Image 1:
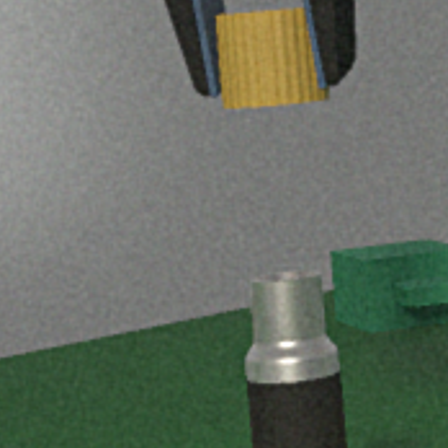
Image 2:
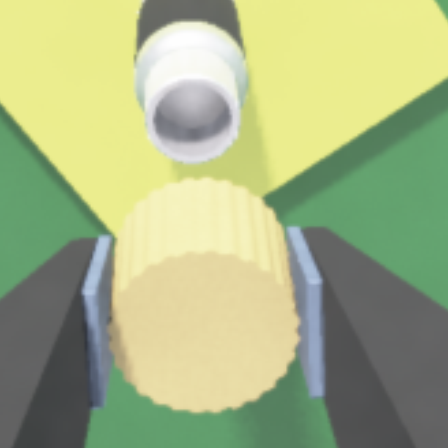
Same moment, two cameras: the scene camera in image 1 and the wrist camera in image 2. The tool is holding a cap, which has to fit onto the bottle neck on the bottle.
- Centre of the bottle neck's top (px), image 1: (284, 275)
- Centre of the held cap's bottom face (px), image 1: (276, 103)
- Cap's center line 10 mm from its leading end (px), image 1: (271, 46)
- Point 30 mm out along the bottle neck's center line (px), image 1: (269, 101)
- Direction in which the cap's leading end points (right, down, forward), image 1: [0.09, 0.99, -0.15]
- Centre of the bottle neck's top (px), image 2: (192, 120)
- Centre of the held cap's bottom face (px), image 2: (200, 255)
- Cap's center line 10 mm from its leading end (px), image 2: (202, 301)
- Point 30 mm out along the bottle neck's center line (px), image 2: (197, 225)
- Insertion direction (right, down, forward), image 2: [-0.03, -0.45, 0.89]
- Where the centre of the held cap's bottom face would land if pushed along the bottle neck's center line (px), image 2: (195, 149)
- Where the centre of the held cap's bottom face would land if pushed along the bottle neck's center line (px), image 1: (291, 272)
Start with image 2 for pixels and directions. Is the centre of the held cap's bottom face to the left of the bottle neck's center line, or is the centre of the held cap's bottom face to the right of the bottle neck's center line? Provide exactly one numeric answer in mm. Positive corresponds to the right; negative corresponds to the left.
0.2
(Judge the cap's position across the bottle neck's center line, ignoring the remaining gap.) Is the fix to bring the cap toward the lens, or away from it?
Toward the lens, 4.2 mm.
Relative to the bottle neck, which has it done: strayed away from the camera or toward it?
away
